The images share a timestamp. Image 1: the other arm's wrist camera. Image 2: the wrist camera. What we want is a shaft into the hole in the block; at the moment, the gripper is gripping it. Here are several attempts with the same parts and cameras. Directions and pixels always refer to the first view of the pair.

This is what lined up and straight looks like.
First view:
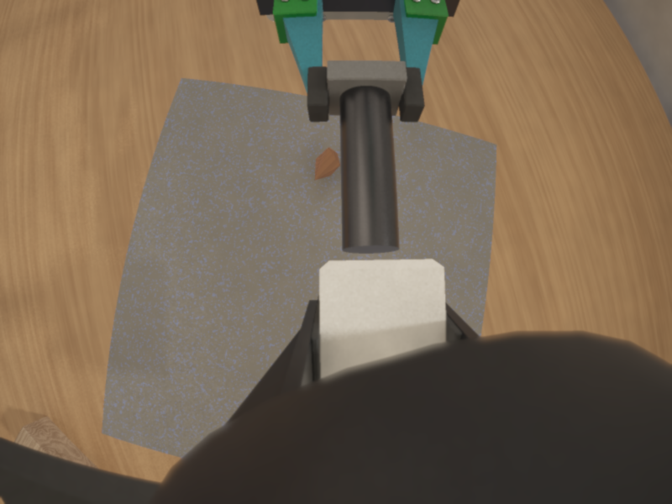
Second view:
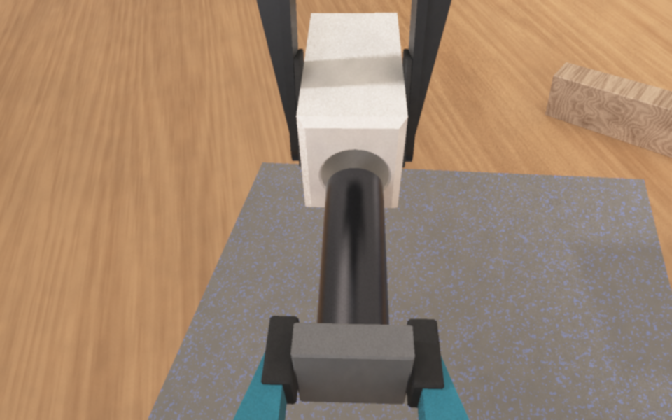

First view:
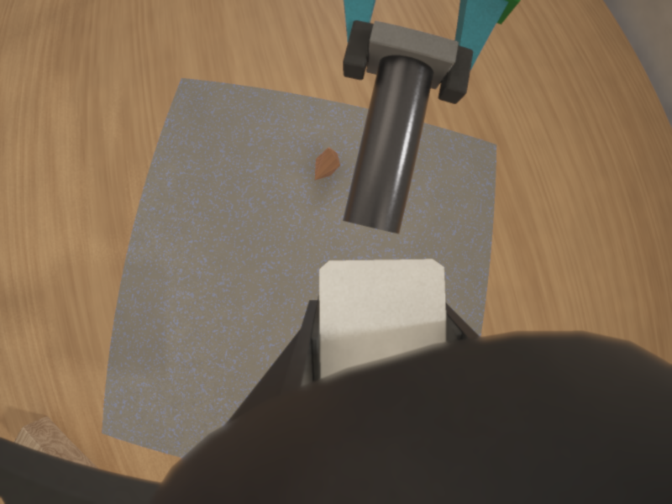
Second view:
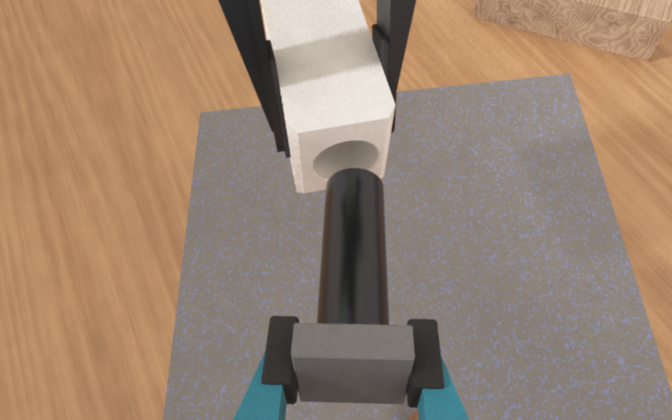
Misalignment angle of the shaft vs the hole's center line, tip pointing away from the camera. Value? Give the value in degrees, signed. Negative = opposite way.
12

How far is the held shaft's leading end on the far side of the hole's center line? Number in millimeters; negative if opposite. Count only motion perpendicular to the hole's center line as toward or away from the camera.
-2.8

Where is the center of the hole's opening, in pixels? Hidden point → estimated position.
(371, 267)

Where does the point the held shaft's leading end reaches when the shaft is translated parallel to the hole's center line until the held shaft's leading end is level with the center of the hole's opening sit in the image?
(372, 266)

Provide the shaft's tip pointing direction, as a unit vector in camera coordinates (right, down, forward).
[-0.22, 0.97, 0.10]

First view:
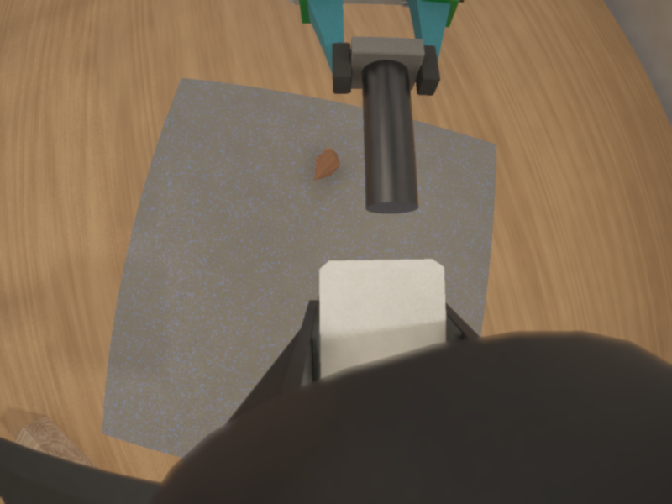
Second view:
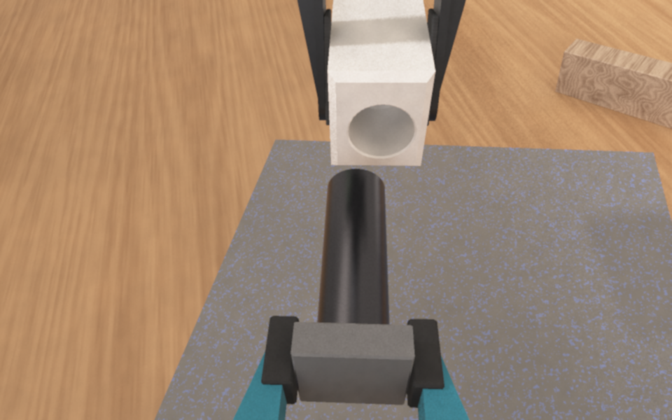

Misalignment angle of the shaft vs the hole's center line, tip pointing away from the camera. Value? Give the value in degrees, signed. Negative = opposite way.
1

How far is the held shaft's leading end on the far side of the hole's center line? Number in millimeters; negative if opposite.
7.0

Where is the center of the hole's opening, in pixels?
(371, 267)

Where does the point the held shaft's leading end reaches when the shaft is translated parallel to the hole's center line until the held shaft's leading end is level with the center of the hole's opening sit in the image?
(394, 268)

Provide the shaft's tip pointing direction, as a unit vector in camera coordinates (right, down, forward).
[0.01, 0.99, -0.11]

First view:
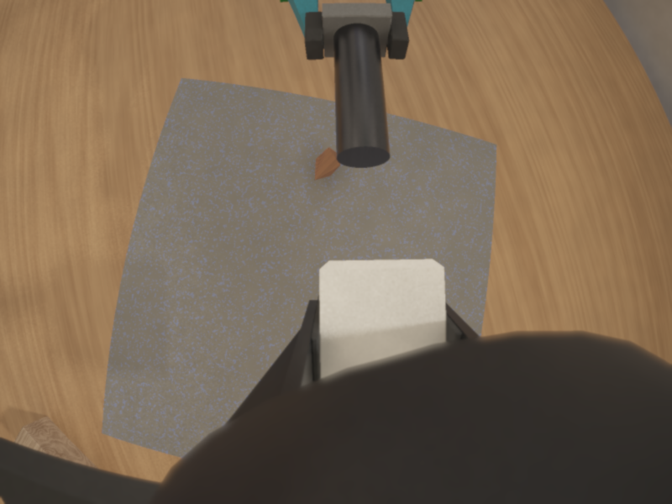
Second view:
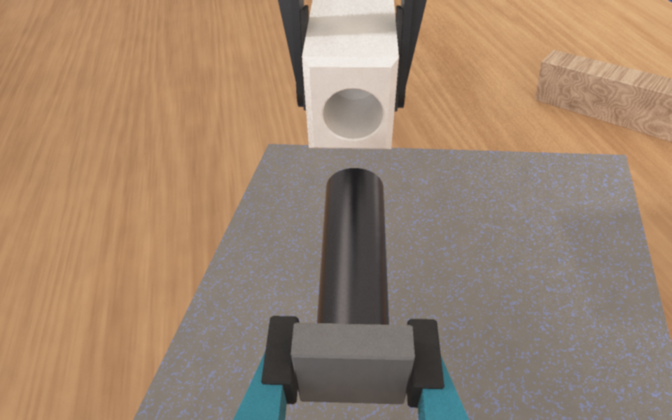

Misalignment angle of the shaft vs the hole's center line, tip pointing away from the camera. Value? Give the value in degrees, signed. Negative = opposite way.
-2

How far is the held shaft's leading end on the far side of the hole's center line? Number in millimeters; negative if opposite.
1.3

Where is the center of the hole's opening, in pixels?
(371, 267)

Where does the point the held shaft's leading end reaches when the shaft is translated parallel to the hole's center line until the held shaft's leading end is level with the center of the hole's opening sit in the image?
(366, 267)

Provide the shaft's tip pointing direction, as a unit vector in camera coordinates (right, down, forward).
[0.02, 0.99, -0.17]

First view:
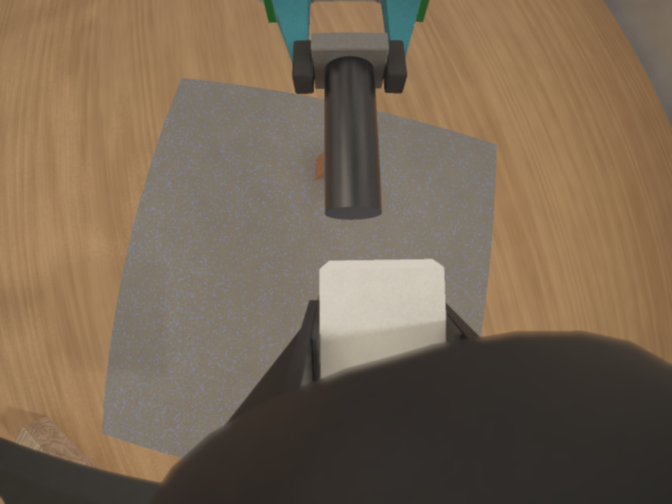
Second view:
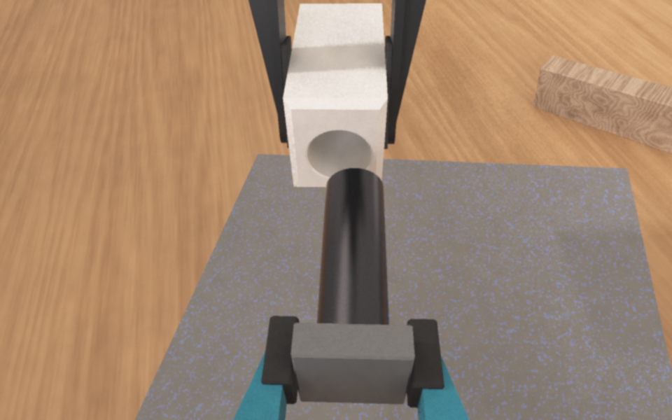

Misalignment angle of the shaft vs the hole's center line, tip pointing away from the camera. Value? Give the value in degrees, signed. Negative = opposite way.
0

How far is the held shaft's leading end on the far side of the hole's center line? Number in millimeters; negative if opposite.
-2.1

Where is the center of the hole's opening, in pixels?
(371, 267)

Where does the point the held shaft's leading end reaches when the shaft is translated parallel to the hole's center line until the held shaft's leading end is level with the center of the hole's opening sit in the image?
(354, 266)

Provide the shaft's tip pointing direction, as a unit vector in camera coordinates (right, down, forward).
[0.01, 0.99, -0.13]

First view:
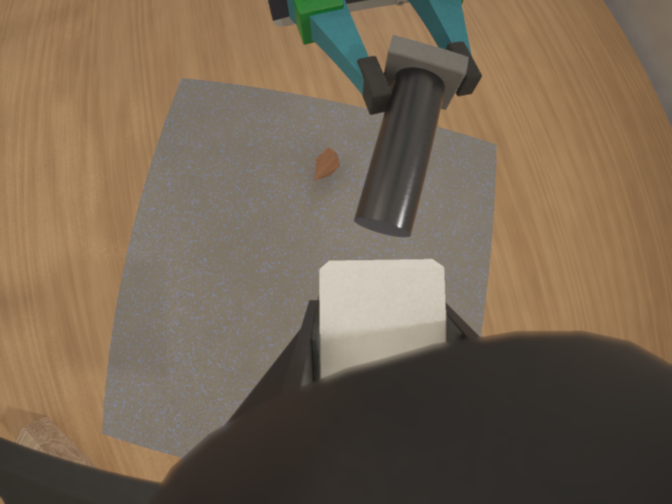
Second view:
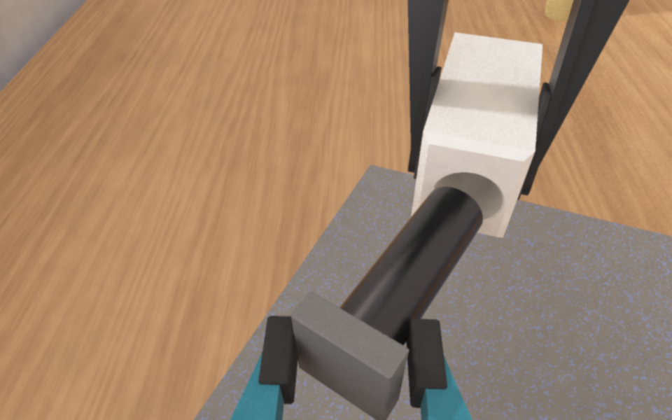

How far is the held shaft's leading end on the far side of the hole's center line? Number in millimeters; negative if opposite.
-5.1

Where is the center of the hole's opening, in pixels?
(371, 267)

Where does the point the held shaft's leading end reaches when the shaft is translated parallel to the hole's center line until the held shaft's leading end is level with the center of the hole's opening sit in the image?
(383, 265)

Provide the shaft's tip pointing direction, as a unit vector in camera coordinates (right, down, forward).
[-0.28, 0.95, -0.11]
